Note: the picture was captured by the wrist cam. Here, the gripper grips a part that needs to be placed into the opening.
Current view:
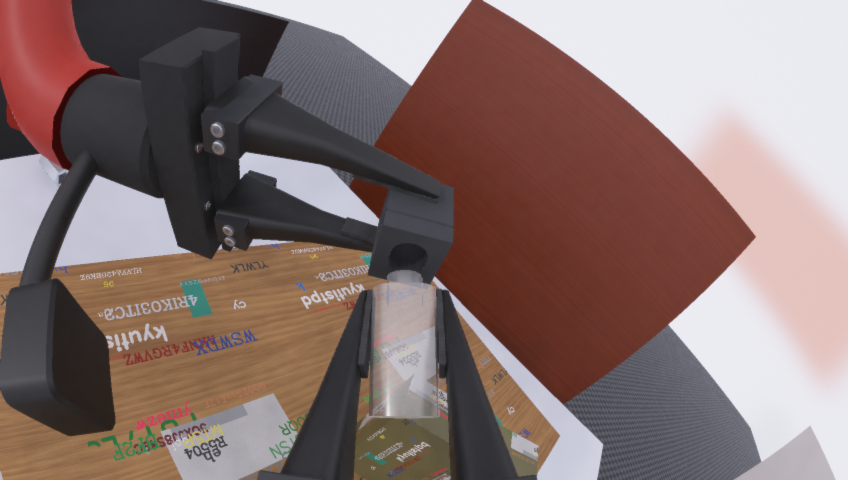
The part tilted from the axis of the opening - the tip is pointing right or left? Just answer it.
left

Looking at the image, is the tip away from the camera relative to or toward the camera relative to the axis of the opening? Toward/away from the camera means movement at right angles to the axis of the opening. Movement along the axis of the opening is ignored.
away

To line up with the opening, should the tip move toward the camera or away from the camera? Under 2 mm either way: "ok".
toward

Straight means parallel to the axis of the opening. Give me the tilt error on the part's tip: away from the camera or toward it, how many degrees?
Toward the camera, 13°

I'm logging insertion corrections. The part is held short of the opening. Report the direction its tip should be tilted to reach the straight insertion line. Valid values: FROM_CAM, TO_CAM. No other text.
FROM_CAM

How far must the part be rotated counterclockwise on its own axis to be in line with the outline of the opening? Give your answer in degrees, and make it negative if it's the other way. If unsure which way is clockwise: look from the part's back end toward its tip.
-17

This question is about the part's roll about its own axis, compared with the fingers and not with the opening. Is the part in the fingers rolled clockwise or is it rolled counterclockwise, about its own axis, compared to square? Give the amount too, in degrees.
0°

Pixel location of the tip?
(404, 279)

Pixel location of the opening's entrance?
(407, 260)

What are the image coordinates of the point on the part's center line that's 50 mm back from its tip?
(404, 407)

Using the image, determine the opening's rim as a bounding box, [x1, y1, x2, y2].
[387, 243, 427, 275]

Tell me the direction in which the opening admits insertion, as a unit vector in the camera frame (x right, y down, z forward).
[0.06, -0.73, 0.68]

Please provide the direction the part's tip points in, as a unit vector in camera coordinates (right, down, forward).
[-0.01, -0.87, 0.49]

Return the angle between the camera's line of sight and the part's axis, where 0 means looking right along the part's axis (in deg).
67°

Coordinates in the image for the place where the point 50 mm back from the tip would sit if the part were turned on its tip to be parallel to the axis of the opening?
(390, 401)

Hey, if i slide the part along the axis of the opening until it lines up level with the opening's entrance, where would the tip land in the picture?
(406, 269)
